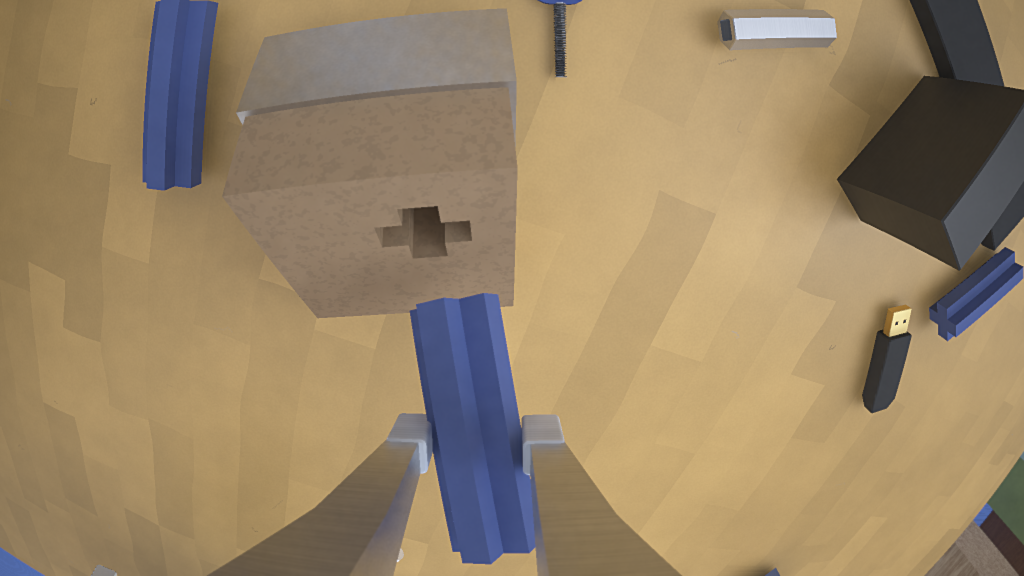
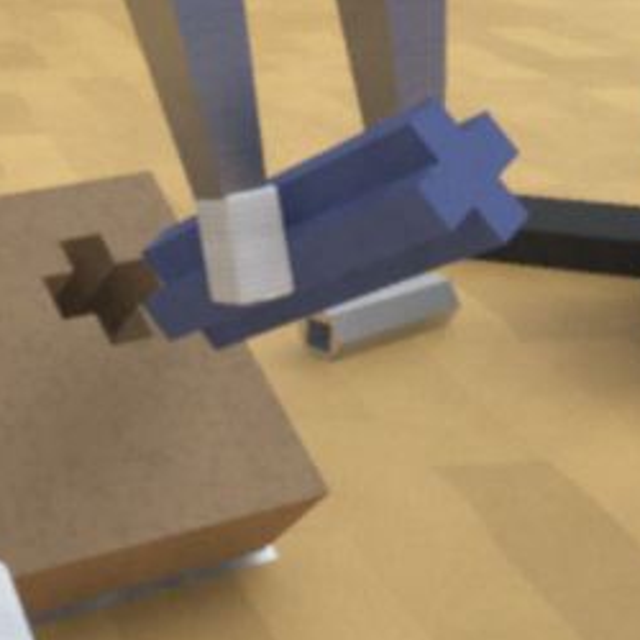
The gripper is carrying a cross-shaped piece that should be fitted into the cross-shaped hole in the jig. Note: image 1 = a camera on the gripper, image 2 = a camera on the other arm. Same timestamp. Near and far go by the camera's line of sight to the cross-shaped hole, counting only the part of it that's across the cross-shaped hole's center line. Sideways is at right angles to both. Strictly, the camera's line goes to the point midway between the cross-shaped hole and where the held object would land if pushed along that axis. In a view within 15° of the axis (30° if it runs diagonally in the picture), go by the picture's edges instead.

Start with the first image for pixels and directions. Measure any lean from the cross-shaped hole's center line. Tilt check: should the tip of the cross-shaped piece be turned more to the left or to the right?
right
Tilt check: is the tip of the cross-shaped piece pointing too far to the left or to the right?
left
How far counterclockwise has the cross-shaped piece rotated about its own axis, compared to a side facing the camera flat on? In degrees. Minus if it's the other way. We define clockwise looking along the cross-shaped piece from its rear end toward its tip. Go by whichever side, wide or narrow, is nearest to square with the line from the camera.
+30
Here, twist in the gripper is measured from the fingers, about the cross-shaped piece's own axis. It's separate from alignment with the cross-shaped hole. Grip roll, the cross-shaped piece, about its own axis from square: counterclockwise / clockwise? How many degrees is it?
25° counterclockwise
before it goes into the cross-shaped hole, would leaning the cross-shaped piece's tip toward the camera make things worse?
yes
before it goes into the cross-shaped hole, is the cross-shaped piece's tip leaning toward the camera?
yes
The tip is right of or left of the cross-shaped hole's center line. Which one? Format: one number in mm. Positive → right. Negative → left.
+6.3
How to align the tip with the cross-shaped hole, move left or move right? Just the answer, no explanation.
Left
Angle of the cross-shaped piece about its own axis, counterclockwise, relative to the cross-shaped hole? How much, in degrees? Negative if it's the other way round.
+27
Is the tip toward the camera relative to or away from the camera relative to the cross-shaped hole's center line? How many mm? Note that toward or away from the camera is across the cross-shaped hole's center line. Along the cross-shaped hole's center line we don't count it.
8.8 mm away
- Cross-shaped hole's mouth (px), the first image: (424, 234)
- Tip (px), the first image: (453, 302)
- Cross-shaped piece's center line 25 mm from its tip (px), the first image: (471, 412)
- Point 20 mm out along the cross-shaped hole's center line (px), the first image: (424, 317)
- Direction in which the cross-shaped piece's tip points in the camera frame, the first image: [-0.17, -0.97, 0.14]
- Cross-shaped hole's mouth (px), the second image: (105, 288)
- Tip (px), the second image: (190, 289)
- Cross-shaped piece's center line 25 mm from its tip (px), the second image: (297, 243)
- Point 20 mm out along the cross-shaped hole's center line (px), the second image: (154, 220)
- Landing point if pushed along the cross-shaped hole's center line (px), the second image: (157, 330)
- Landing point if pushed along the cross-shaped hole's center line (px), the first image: (451, 253)
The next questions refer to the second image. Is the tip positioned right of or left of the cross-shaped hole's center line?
Right
